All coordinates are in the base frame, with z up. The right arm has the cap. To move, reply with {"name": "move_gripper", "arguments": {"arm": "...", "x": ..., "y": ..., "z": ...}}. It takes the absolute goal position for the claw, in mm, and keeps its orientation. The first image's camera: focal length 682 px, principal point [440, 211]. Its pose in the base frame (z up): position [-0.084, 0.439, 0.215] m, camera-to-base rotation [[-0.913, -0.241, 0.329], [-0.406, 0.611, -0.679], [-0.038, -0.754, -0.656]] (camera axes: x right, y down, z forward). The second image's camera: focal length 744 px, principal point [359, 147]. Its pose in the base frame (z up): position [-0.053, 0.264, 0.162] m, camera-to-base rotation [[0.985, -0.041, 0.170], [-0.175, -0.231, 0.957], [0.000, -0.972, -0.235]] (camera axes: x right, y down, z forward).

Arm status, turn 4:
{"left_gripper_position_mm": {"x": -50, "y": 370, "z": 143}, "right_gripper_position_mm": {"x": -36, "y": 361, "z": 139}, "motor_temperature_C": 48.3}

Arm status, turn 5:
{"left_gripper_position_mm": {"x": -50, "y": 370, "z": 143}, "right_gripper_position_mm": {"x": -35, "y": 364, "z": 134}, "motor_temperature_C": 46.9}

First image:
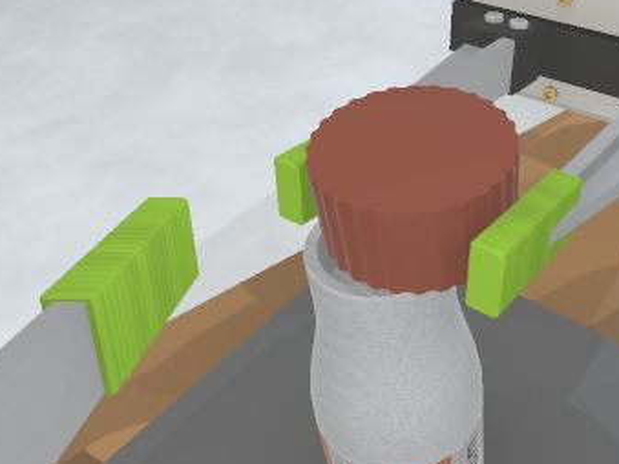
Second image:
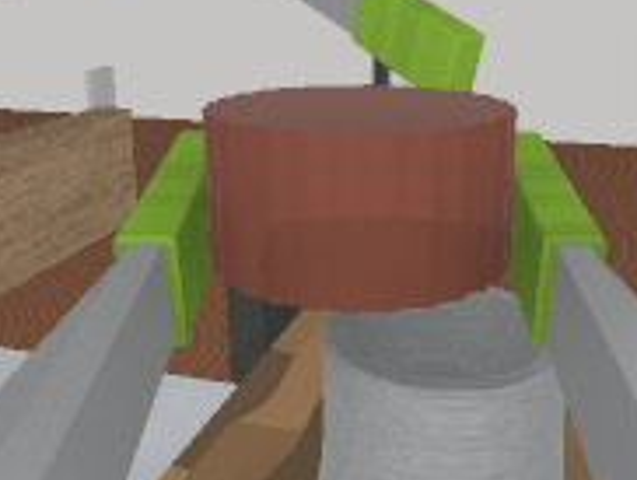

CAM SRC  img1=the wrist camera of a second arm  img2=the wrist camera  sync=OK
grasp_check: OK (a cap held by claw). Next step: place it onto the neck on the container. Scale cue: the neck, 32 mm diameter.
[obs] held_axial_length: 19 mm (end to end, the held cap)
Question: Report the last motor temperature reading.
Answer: 46.9 C
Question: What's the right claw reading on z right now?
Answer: 134
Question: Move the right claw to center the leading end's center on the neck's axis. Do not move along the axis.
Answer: {"name": "move_gripper", "arguments": {"arm": "right", "x": -24, "y": 363, "z": 134}}
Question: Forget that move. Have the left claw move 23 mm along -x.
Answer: {"name": "move_gripper", "arguments": {"arm": "left", "x": -73, "y": 370, "z": 143}}
